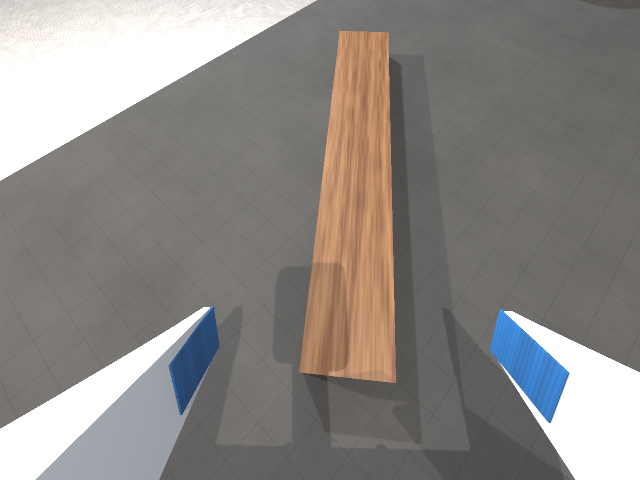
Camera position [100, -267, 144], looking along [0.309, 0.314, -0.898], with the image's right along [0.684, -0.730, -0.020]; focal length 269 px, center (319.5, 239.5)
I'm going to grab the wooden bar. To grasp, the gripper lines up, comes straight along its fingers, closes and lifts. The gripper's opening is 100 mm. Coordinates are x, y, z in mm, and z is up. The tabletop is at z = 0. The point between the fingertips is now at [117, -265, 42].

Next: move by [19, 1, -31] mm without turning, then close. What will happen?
It's held firmly, and lifts cleanly.

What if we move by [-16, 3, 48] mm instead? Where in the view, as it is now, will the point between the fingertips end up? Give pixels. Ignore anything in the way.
[308, 345]

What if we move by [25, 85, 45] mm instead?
[221, 75]

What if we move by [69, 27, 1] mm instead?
[405, 174]

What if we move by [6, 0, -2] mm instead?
[363, 316]

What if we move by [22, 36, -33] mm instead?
[323, 258]

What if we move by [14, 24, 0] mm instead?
[330, 259]
